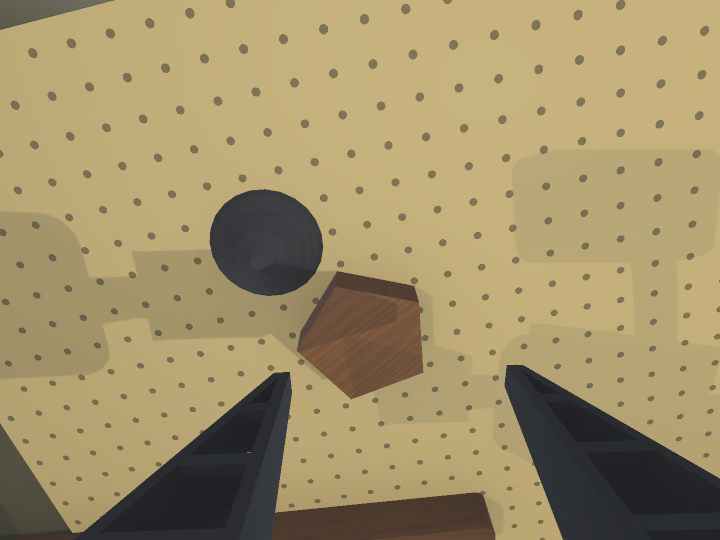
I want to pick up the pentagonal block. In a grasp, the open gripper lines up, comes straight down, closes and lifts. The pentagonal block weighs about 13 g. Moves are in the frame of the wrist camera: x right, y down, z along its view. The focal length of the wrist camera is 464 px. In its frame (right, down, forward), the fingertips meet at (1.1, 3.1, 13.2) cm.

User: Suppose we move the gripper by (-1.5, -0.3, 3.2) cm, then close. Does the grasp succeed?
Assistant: No
